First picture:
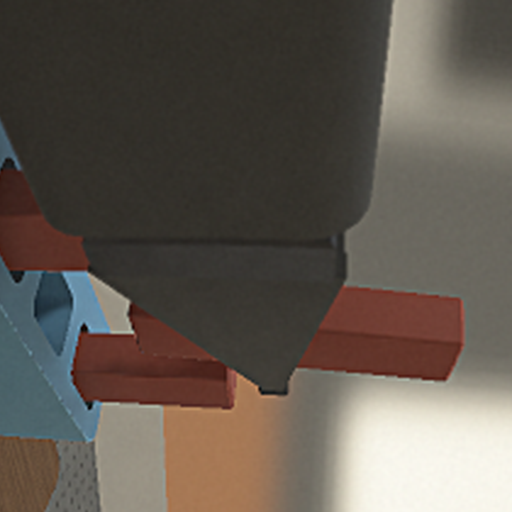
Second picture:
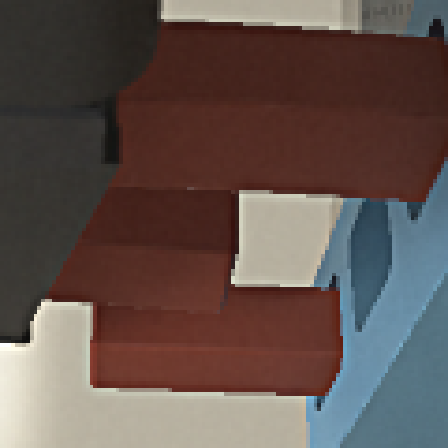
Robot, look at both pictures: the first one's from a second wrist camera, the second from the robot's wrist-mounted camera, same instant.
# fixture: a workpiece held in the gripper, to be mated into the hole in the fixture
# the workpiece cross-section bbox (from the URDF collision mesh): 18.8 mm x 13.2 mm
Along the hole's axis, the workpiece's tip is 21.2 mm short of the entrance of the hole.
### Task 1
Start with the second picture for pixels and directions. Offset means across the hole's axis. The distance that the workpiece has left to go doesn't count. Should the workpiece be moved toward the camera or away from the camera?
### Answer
toward the camera
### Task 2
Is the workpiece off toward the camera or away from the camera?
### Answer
away from the camera
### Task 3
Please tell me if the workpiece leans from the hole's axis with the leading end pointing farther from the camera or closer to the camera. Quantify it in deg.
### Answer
1 degree closer
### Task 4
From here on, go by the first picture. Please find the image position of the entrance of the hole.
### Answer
[54, 305]
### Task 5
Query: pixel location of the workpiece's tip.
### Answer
[138, 313]
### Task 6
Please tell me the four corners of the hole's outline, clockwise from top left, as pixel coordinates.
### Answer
[50, 245], [75, 300], [60, 362], [31, 311]
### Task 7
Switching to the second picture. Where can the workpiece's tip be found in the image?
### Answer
[231, 249]
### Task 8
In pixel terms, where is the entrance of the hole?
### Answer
[368, 251]
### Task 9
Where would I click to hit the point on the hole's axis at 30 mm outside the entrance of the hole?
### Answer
[174, 242]
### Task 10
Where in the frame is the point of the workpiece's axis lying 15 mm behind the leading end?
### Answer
[133, 242]
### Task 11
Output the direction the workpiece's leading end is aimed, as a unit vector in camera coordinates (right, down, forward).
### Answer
[0.99, 0.07, -0.08]
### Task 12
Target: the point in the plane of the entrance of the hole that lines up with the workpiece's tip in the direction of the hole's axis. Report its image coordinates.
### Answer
[366, 255]
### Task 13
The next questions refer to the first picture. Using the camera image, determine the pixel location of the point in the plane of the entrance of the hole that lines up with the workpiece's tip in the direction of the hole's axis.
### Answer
[56, 310]
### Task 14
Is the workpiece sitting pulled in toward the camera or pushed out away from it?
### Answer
Pushed out away from the camera, 1.4 mm.
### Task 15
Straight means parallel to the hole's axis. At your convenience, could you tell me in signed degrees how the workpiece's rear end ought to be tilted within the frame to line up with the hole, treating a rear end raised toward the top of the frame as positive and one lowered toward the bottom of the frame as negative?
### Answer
+2°
